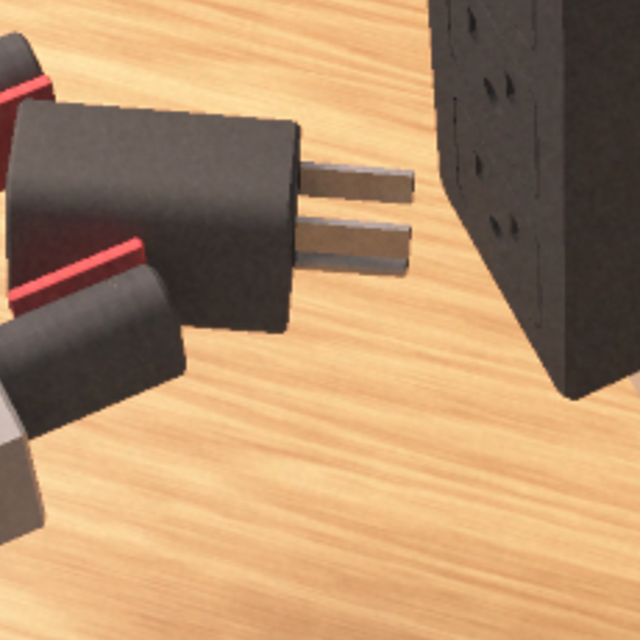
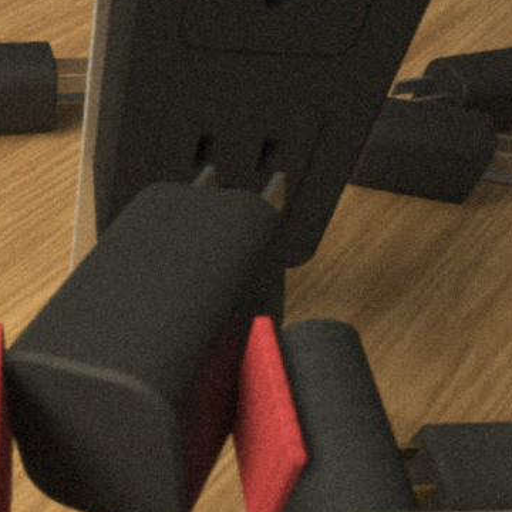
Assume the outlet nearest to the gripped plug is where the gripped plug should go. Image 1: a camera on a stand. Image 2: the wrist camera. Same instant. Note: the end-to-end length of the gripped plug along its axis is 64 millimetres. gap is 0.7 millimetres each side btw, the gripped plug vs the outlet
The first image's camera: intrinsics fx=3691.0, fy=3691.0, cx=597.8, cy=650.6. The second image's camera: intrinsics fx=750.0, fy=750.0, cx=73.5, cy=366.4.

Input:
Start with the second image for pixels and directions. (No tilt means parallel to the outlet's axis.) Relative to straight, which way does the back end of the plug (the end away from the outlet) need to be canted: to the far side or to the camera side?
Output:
Far side
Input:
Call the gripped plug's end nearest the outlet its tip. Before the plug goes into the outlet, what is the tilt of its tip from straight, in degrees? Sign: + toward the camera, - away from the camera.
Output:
-17°
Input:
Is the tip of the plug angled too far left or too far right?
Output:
Too far right
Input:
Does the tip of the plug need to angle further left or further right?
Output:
Further left
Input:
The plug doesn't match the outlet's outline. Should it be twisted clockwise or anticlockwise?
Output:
clockwise
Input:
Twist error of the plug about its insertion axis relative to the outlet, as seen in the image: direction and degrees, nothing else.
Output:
counterclockwise 16°
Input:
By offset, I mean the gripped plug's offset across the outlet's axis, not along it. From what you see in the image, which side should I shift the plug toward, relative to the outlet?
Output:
The left
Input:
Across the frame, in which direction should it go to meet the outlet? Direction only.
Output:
left
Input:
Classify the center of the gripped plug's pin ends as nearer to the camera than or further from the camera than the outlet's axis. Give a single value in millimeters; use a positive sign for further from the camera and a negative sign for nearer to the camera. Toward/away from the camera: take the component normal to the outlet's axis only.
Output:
-4.4
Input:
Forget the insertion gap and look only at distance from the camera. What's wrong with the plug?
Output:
Too close to the camera.
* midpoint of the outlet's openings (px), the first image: (497, 214)
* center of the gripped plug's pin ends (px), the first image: (410, 237)
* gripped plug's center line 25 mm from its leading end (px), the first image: (256, 225)
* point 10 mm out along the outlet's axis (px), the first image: (442, 239)
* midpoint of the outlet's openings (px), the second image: (229, 174)
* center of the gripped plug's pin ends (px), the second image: (245, 209)
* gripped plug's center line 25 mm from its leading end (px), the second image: (196, 286)
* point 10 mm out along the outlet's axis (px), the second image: (236, 208)
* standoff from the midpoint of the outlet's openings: 15.5 mm
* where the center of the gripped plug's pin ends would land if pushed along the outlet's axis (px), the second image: (233, 155)
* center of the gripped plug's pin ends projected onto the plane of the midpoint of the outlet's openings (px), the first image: (496, 199)
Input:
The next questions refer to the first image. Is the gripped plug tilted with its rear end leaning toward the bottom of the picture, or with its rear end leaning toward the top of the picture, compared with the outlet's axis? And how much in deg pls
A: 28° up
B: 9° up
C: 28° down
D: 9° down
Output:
A
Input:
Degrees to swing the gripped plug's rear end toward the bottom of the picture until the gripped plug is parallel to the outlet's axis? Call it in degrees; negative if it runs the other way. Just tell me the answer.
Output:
+28
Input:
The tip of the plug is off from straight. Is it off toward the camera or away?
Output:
toward
